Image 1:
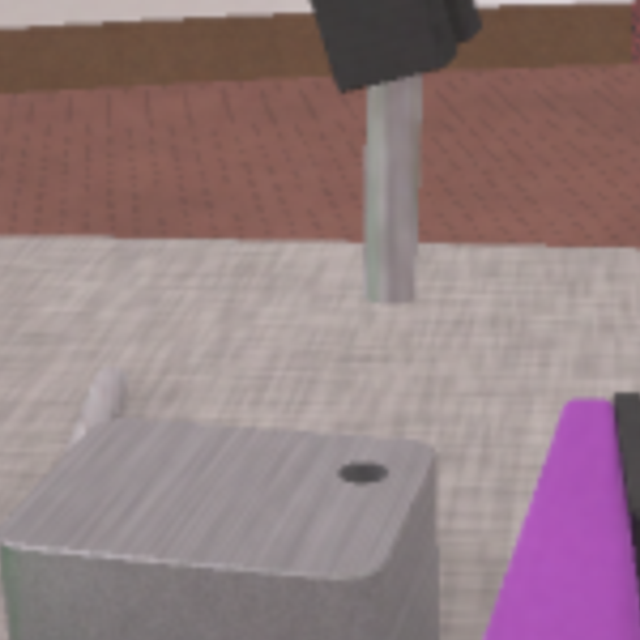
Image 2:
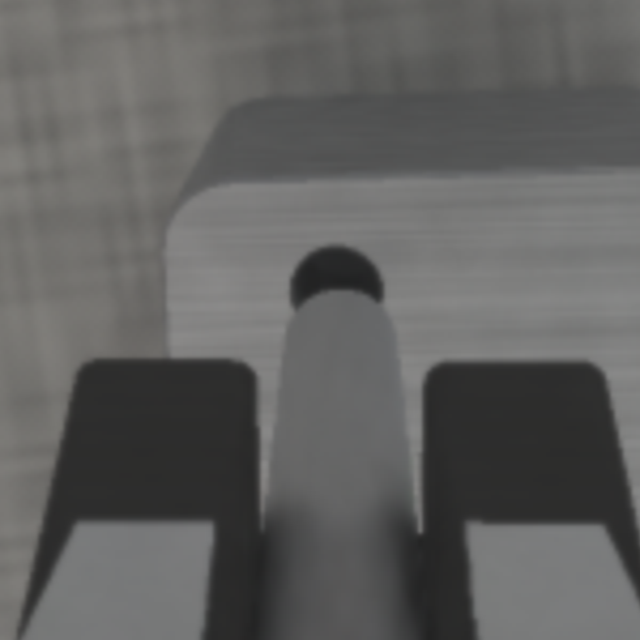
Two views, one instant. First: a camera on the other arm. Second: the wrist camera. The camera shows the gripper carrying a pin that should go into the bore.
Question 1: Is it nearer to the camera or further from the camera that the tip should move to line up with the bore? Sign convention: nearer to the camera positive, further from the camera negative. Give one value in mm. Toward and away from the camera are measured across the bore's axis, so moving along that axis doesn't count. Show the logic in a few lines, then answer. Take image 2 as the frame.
Image 2: tip at (340, 346), bore at (336, 291)
Image 1: tip at (389, 295), bore at (363, 472)
Let g be the gap along the axis, d the offset away from image 2's camera, and s the offset to the right in image 2
s ≈ 0.9 mm
In image 2 it looks 3.8 mm out along the axis: 0.29 g + 0.96 d - 0.01 s = 3.8
In image 1 it looks 27.5 mm out along the axis: 0.91 g + 0.16 d - 0.38 s = 27.5
Solving: g = 31.6 mm, d = -5.6 mm
=> -5.6
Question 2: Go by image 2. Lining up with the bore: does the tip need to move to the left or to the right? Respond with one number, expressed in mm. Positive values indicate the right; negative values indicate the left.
-0.9
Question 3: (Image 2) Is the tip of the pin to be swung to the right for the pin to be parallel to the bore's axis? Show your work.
Tip at (340, 346)
30 mm back along its center line: (340, 491)
If it were straight, that would be at (320, 515)
The difference has a component of 16.7 px to the right
At about 17.81 px/mm, that's 16.7 / 17.81 = 0.9 mm
Its rear end leans asin(0.9 / 30) = 2° that way, so its tip points to the left
=> Yes
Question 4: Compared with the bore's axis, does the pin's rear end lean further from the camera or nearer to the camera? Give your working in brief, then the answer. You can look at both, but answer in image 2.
Tip at (340, 346)
30 mm back along its center line: (340, 491)
If it were straight, that would be at (320, 515)
The difference has a component of 26.6 px nearer to the camera
At about 17.05 px/mm, that's 26.6 / 17.05 = 1.6 mm
Its rear end leans asin(1.6 / 30) = 3° that way, so its tip points further from the camera
=> Nearer
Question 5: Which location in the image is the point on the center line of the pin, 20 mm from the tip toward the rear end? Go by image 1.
(392, 172)
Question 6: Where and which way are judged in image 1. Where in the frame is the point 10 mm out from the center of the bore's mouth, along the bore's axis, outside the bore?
(361, 416)
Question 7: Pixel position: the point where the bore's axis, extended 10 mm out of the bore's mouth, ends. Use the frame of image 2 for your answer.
(331, 326)
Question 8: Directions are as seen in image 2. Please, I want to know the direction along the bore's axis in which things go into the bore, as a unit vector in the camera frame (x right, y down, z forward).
[0.04, -0.12, 0.99]
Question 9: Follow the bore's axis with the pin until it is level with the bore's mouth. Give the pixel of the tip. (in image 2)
(354, 233)
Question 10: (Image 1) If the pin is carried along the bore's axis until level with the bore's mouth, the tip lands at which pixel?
(392, 479)
